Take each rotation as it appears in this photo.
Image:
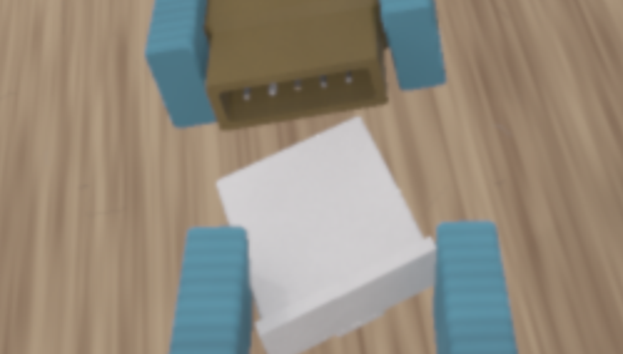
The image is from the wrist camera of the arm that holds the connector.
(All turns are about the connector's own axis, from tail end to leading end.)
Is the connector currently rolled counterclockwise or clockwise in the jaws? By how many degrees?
13° counterclockwise
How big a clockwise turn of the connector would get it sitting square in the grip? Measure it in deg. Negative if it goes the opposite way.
13
